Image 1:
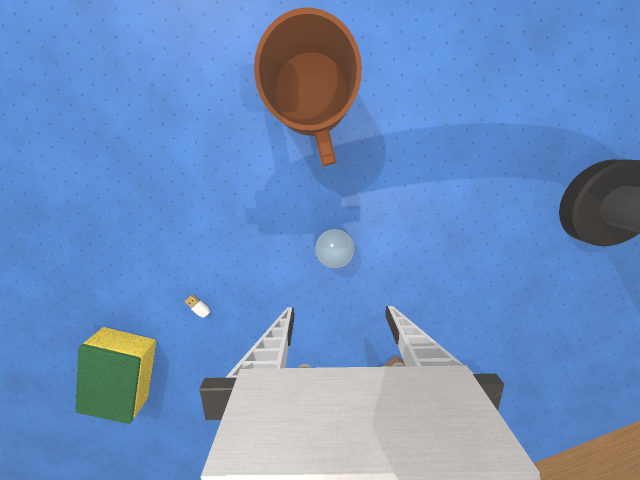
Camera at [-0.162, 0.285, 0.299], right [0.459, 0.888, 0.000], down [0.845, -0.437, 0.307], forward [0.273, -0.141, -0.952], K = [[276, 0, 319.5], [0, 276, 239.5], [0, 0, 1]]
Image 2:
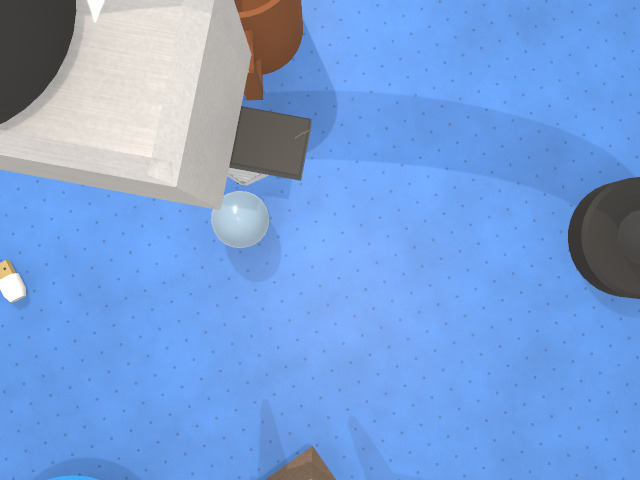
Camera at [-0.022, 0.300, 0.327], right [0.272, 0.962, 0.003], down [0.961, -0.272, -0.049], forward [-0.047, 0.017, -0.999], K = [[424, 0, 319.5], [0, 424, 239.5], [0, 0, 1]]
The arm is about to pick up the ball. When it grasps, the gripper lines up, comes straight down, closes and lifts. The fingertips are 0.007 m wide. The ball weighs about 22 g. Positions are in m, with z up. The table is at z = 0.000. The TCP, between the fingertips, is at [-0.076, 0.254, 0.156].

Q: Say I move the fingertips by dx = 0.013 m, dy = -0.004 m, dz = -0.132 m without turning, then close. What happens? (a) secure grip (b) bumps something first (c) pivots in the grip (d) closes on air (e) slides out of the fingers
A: a

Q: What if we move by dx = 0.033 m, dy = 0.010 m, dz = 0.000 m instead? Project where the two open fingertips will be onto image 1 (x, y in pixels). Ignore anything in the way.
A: [334, 346] and [422, 345]

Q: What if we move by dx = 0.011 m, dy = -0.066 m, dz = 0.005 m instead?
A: [208, 374] and [296, 373]

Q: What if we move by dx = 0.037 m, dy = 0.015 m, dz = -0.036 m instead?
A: [339, 316] and [412, 315]
